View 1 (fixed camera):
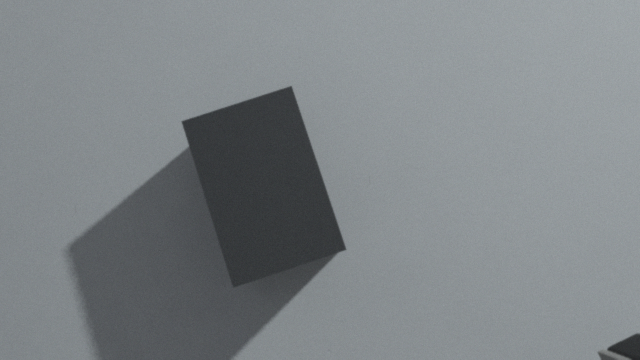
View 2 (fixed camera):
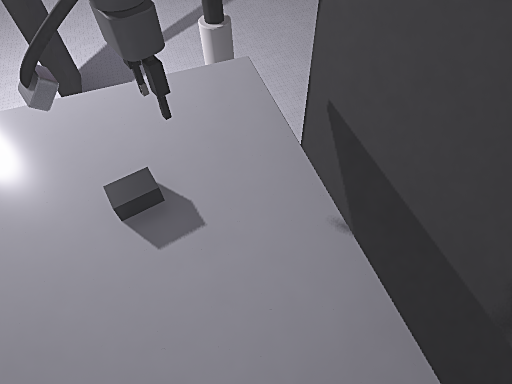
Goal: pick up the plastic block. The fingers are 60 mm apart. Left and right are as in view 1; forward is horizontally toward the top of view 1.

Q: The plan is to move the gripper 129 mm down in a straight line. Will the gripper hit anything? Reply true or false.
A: false
